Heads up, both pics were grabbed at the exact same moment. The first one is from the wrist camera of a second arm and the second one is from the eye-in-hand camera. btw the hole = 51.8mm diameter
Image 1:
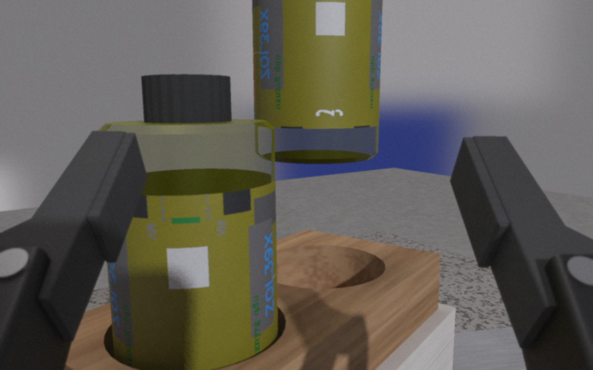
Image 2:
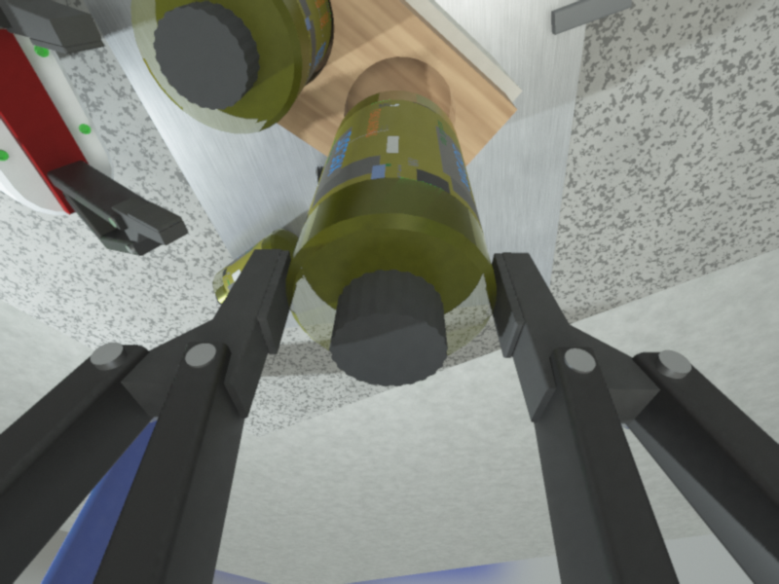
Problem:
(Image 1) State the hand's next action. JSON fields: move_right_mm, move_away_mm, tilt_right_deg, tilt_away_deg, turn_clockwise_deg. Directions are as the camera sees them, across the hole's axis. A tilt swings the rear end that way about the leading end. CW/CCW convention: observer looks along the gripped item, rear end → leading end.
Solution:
{"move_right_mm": 1.6, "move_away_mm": 1.8, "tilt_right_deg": 0, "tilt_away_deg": 1, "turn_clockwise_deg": 0}
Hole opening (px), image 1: (320,264)
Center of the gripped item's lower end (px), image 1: (316,156)
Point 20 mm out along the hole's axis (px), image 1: (320,215)
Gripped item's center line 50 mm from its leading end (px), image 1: (316,19)
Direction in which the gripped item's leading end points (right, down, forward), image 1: [0.00, 0.98, 0.19]
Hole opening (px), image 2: (399,120)
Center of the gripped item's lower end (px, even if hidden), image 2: (396,156)
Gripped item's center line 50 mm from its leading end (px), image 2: (393,231)
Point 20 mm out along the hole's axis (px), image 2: (400,137)
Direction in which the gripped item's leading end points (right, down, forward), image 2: [0.03, -0.68, 0.73]
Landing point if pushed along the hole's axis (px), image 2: (396,117)
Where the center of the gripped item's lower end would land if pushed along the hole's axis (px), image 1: (316,265)
